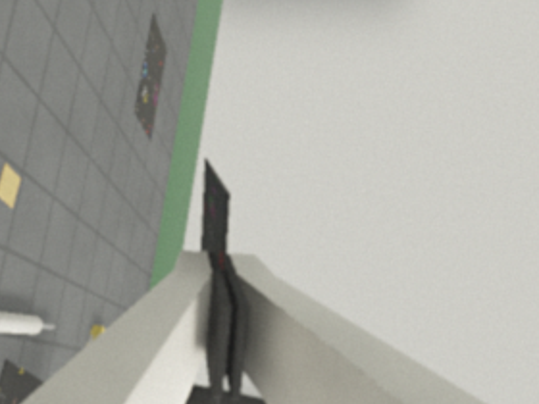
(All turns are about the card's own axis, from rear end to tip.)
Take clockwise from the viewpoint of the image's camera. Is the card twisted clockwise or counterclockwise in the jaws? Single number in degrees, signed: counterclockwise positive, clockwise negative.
1.5
